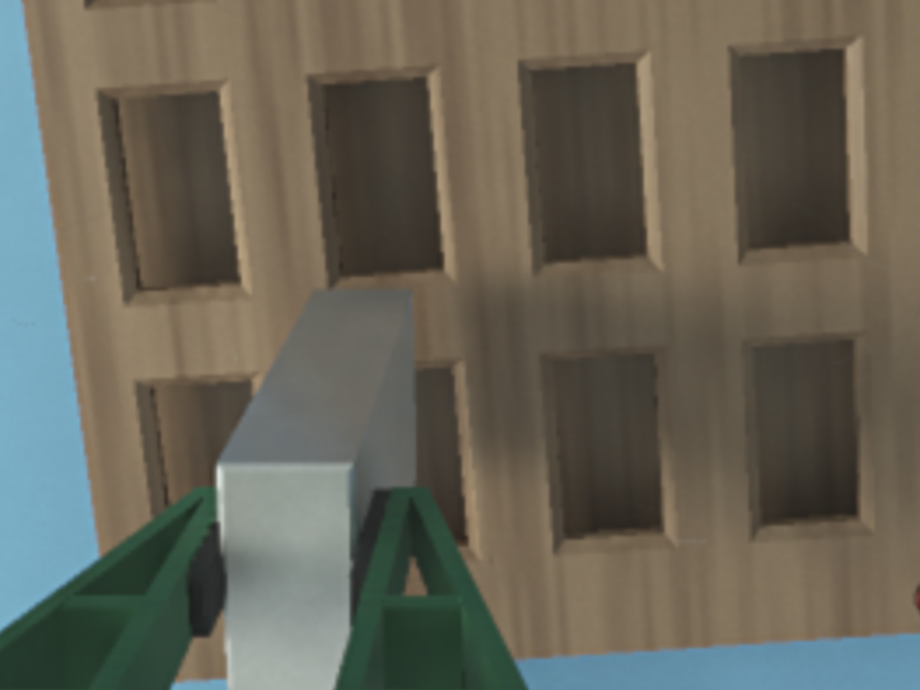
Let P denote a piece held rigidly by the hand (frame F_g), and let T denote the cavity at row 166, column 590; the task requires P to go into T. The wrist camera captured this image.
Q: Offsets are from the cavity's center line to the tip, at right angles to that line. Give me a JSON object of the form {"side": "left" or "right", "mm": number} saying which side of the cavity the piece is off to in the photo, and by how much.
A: {"side": "left", "mm": 30.0}
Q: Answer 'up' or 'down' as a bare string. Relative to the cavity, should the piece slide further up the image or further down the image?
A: up
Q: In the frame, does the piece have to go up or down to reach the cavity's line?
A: It has to go up in the frame.
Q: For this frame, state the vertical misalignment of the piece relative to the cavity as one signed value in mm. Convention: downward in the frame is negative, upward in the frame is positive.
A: -27.1 mm
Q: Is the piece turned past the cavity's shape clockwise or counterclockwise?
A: clockwise
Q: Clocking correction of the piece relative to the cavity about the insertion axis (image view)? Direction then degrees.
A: CCW 4 deg
